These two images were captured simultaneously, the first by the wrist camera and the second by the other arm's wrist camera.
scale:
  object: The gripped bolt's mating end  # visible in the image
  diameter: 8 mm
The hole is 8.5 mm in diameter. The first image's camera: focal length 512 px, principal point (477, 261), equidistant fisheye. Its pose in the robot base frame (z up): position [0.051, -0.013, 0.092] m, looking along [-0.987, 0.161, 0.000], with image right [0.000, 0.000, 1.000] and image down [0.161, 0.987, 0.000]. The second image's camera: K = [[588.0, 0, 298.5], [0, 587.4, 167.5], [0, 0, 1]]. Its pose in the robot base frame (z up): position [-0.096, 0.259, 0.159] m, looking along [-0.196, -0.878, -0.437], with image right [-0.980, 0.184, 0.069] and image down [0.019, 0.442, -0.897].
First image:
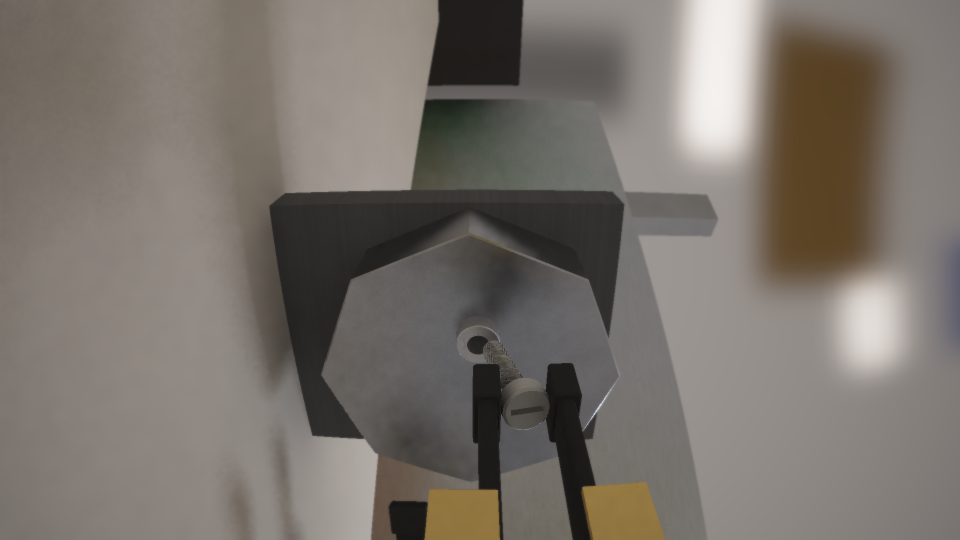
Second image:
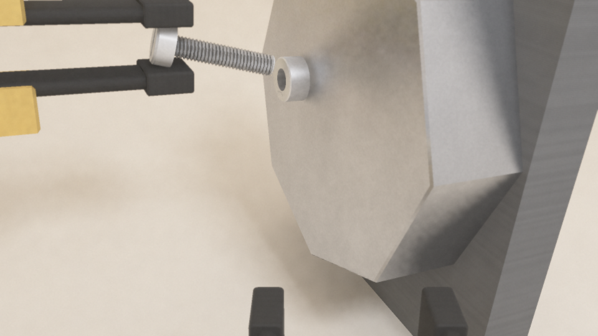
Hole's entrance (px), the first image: (478, 345)
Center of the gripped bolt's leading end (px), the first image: (492, 349)
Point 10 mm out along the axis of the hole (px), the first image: (478, 359)
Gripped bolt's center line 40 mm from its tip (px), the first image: (524, 404)
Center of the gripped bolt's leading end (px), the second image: (271, 65)
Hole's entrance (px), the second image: (281, 79)
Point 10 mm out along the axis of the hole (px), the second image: (256, 81)
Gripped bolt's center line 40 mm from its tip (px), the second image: (162, 43)
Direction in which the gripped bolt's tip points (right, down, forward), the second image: [0.92, 0.12, 0.38]
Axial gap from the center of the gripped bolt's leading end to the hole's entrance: 4.1 mm
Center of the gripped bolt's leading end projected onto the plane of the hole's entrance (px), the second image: (281, 65)
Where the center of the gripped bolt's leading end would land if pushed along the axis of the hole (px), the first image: (492, 343)
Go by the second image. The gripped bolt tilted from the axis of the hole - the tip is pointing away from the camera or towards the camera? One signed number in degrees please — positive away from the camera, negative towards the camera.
-3
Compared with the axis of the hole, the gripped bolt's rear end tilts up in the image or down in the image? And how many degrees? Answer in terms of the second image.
Up, 14 degrees
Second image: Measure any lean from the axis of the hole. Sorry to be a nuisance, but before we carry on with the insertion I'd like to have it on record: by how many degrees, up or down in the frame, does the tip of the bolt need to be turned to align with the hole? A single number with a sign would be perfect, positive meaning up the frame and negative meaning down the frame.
+14°
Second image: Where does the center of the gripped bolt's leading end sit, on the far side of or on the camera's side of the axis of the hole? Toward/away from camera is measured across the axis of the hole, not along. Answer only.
Camera's side
